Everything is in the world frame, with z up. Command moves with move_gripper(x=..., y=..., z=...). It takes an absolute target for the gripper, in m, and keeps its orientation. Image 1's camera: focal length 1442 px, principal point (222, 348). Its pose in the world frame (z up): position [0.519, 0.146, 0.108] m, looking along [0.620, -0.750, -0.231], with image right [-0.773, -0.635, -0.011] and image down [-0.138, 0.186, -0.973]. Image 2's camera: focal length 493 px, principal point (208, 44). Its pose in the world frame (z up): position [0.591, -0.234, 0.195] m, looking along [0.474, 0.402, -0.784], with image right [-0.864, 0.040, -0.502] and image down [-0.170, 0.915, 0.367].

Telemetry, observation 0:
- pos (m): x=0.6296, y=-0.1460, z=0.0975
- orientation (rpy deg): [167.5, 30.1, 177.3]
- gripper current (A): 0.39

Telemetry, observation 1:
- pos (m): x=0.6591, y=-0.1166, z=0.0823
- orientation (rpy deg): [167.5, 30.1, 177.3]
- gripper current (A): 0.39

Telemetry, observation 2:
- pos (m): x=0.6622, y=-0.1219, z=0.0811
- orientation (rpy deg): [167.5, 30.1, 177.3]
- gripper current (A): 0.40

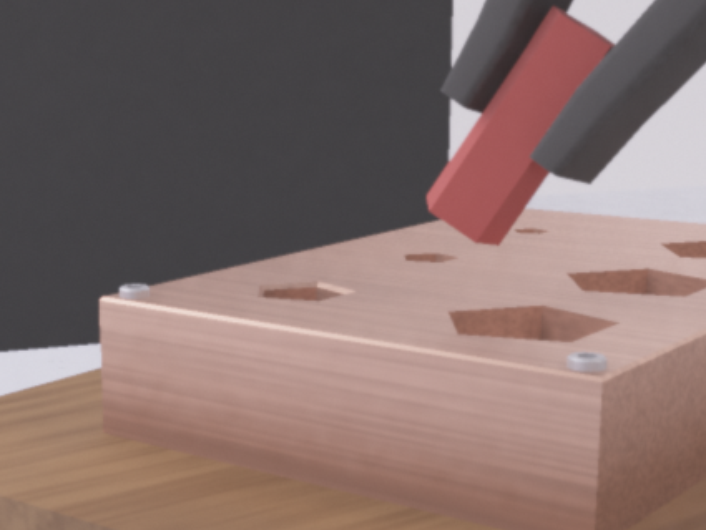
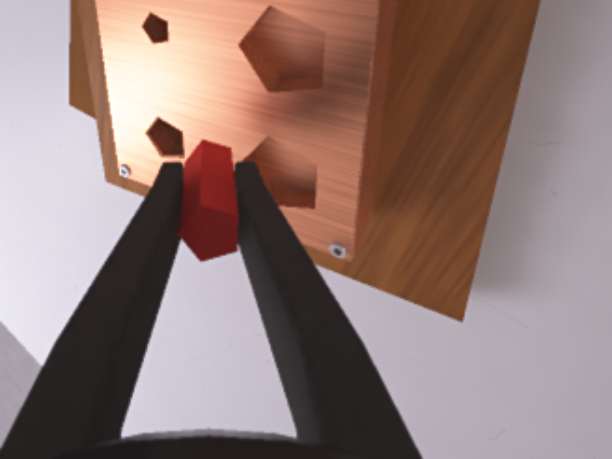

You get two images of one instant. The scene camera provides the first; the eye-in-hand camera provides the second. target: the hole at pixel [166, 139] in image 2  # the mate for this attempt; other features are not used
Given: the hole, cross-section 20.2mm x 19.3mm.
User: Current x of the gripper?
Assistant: 0.6622 m
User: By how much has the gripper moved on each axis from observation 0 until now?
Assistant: x=0.0326, y=0.0241, z=-0.0164
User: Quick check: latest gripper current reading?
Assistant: 0.40 A
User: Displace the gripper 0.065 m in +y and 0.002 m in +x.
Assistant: move_gripper(x=0.6642, y=-0.0569, z=0.0811)
